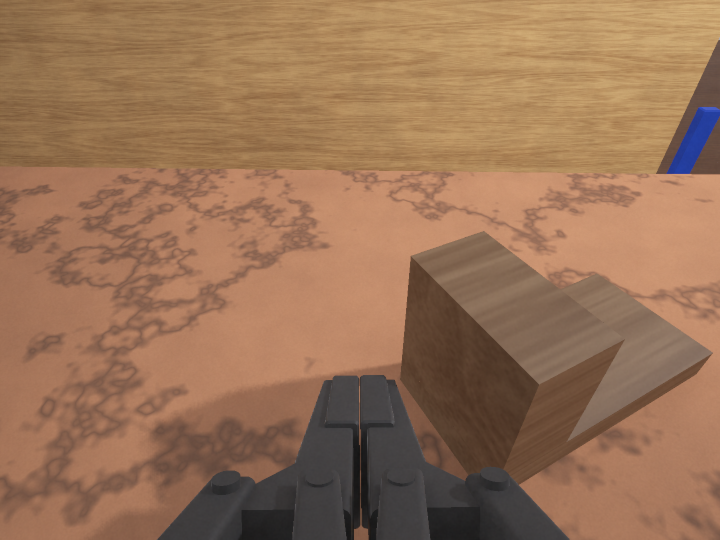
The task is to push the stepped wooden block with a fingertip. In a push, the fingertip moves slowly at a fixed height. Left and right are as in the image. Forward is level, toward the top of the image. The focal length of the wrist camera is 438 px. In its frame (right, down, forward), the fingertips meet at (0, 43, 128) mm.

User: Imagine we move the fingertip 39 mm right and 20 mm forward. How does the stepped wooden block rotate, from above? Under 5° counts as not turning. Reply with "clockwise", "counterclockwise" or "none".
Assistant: none

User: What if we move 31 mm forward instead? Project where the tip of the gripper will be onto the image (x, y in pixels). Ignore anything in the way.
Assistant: (359, 336)

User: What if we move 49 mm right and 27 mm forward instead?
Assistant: (503, 345)

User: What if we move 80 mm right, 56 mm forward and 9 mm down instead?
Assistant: (556, 303)
